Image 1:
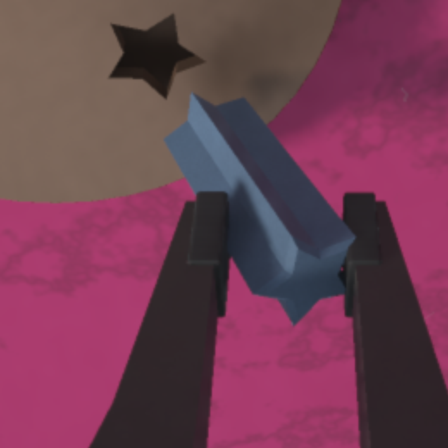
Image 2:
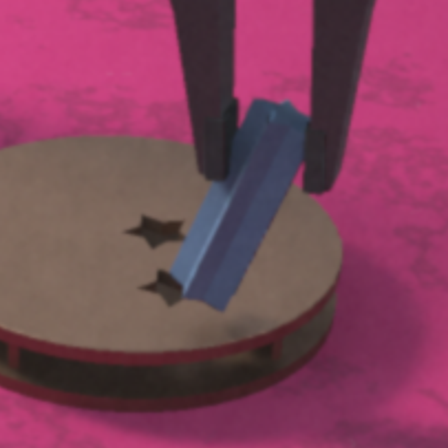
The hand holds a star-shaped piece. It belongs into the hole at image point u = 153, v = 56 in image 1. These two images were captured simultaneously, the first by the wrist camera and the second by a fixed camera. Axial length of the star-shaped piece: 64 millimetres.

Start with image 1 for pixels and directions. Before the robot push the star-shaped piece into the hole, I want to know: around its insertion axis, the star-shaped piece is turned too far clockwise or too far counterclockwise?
Too far clockwise
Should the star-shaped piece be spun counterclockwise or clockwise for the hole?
Counterclockwise
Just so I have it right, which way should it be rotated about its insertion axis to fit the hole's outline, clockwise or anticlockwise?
Anticlockwise
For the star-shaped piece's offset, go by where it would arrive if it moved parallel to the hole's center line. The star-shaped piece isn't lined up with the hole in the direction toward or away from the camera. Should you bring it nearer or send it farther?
Nearer
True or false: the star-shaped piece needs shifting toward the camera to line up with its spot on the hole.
True
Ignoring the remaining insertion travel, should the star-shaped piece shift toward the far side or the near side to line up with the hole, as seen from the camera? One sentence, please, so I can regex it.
It should shift toward the near side.
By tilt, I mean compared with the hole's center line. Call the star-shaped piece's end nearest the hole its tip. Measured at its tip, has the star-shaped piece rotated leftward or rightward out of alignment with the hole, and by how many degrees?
Leftward, 17.2°
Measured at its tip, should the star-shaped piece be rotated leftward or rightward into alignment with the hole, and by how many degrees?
Rightward, 17.2°
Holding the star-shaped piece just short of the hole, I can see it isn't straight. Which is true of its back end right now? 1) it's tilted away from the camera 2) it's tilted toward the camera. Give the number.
2
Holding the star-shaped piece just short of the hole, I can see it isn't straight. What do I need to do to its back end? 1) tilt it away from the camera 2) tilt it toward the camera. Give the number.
1
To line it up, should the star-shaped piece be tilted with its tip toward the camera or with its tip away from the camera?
Tilt it 8.6° with its tip toward the camera.
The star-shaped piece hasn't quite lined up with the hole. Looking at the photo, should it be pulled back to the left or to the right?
It should be pulled back to the left.
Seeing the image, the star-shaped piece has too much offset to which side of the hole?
The right
